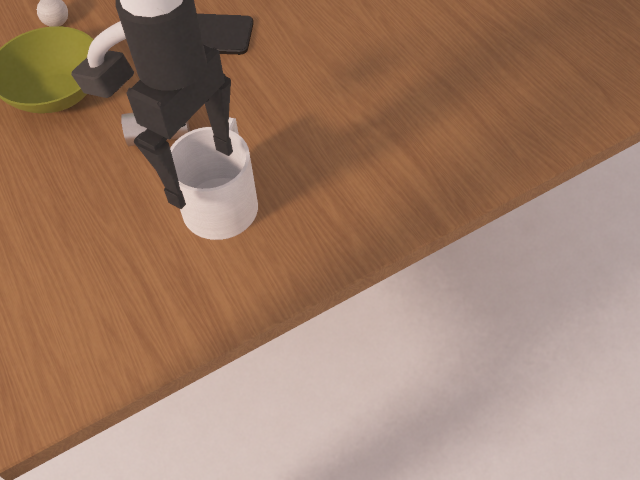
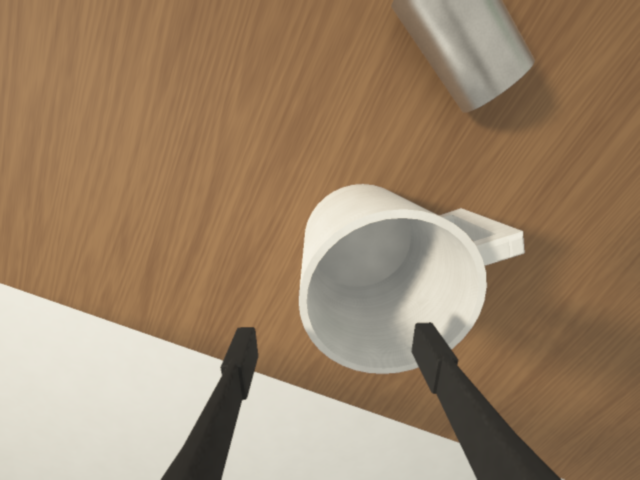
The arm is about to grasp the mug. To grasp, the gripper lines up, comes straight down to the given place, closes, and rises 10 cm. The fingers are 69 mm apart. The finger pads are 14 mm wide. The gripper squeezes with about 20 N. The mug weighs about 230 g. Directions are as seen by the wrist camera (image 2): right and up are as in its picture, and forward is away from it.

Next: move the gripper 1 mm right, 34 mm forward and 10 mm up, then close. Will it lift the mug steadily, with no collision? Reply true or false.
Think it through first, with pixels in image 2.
Open fingertips: (273, 301) and (392, 298)
Their height above the table: 60 mm
Way in: clear.
The fingers overlap it by 27 mm from their tips.
Width at the pads: 10 mm
Once gripped, the pads press on it head-on.
Weight: about 230 g
Center of mass: (377, 255), 46 mm horizontally from the middle of where it's gripped
The pads can hold that.
Answer: true

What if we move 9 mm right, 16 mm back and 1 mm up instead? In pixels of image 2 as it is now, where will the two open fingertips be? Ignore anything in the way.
(270, 357) and (451, 352)

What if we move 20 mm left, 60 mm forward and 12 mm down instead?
(249, 323) and (350, 321)
